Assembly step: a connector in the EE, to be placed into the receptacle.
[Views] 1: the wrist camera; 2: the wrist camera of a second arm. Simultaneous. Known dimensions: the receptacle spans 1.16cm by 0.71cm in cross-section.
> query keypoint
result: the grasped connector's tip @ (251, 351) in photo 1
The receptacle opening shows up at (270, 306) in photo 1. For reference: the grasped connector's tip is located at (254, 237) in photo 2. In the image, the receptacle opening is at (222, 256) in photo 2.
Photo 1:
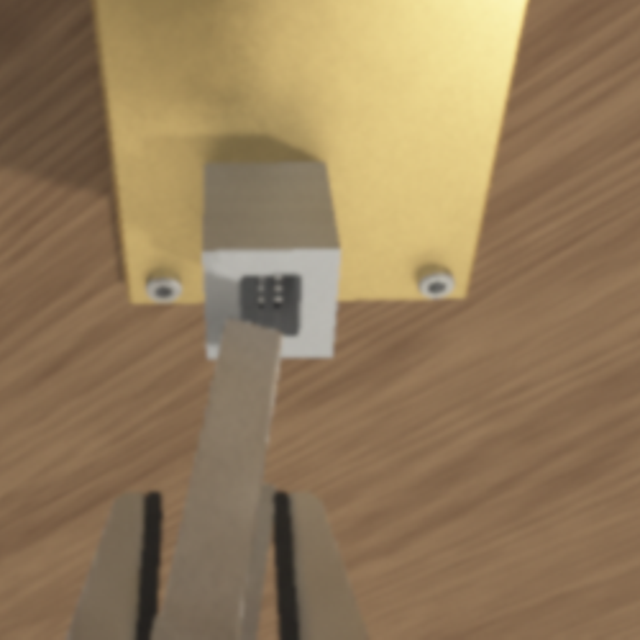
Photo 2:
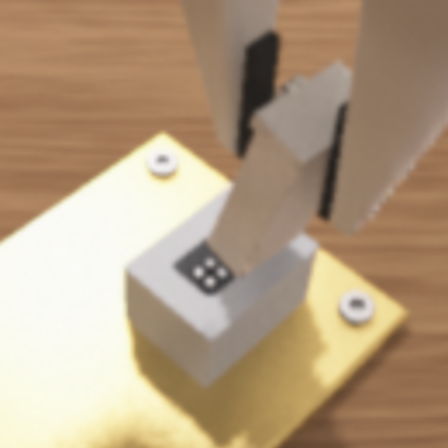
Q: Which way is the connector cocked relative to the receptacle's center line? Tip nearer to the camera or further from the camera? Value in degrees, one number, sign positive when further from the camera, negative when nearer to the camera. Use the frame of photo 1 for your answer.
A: 0
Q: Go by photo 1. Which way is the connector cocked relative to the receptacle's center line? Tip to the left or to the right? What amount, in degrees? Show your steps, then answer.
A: Tip at (251, 351)
20 mm back along its center line: (209, 582)
If it were straight, that would be at (261, 589)
The difference has a component of 52.1 px to the left
At about 11.28 px/mm, that's 52.1 / 11.28 = 4.6 mm
Its rear end leans asin(4.6 / 20) = 13° that way, so its tip points to the right
=> 13° right
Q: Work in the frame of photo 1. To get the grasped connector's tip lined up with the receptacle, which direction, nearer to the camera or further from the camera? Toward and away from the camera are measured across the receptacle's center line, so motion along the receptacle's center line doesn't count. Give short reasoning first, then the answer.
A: Photo 1: tip at (251, 351), receptacle at (270, 306)
Photo 2: tip at (254, 237), receptacle at (222, 256)
Let g be the gap along the axis, d the offset away from photo 1's camera, and s the offset to the right in photo 1
s ≈ -2.5 mm
In photo 1 it looks 4.2 mm out along the axis: 0.85 g + 0.53 d + 0.01 s = 4.2
In photo 2 it looks 3.7 mm across the axis (right is positive): 0.6 d - 0.8 s = 3.7
Solving: g = 3.2 mm, d = 2.8 mm
=> Nearer
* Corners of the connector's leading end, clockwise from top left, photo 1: (226, 314), (284, 330), (275, 386), (220, 370)
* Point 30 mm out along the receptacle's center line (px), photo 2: (238, 78)
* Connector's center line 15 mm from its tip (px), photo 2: (289, 172)
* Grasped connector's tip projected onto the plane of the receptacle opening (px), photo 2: (252, 253)
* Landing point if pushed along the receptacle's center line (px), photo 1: (250, 323)
